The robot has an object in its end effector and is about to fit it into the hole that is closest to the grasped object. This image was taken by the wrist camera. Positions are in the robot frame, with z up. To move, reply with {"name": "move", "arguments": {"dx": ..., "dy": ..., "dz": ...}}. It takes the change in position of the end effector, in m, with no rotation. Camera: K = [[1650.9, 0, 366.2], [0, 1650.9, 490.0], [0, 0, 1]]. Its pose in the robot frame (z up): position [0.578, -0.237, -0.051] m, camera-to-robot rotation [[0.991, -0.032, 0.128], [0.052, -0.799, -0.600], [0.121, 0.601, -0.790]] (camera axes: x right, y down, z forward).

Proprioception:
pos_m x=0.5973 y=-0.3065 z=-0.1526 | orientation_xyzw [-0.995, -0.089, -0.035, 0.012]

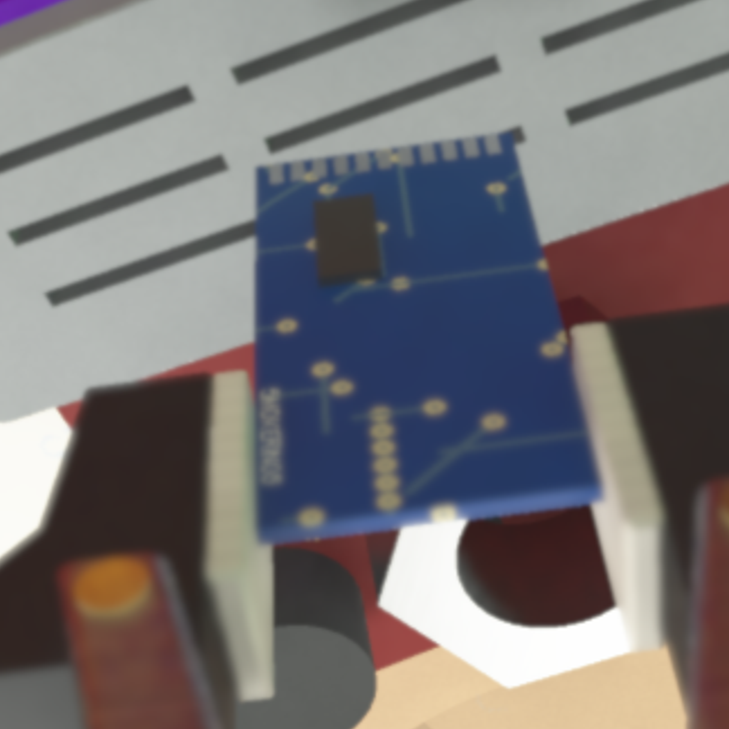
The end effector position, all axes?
x=0.5973 y=-0.3065 z=-0.1526
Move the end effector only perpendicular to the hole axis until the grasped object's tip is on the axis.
{"name": "move", "arguments": {"dx": 0.0000, "dy": -0.0001, "dz": 0.0000}}
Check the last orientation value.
[-0.995, -0.089, -0.035, 0.012]
